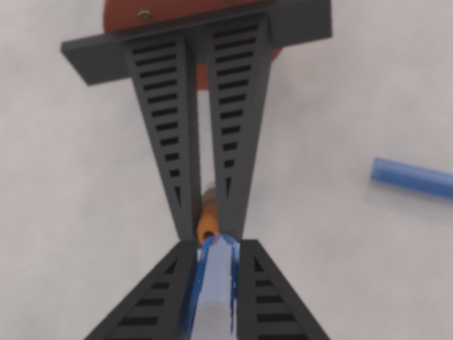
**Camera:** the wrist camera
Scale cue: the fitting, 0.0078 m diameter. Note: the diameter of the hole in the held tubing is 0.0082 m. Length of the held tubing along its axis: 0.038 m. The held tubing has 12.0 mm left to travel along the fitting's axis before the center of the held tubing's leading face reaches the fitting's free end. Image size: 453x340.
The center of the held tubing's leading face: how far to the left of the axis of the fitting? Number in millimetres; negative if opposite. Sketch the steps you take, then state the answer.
Leading end at x=220, y=252, fitting at x=208, y=237
Gap along the axis ≈ 12.0 mm
Pushed straight on, it lands at x=221, y=236
Its miss has a component of 12.9 px to the right
Scale that way ≈ 3.36 px/mm
Offset = 12.9 / 3.36 = 3.8 mm
Answer: -3.8
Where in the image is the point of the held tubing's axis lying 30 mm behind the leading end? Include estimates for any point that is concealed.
x=214, y=306
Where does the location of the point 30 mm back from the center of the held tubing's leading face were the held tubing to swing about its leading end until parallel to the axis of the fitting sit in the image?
x=214, y=306
